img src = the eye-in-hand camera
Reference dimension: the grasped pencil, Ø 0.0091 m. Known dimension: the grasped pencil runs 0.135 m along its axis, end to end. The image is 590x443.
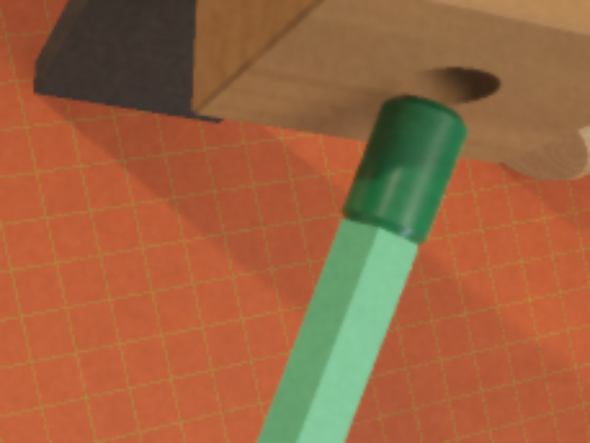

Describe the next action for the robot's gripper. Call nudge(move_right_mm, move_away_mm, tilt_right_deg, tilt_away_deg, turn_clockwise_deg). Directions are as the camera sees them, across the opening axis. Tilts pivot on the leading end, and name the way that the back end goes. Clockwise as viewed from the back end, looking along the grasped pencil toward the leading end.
nudge(1.8, -2.5, 19, -2, 0)

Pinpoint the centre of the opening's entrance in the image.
[447, 87]

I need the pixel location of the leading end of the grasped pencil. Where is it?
[428, 109]

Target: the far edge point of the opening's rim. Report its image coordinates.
[446, 104]

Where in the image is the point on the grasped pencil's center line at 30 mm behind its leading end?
[321, 388]

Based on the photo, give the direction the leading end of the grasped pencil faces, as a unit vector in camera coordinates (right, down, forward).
[0.35, -0.93, -0.04]

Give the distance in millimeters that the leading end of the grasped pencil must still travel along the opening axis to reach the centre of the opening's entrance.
1.3 mm

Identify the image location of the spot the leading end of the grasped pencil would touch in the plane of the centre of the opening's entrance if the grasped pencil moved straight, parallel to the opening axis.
[428, 96]
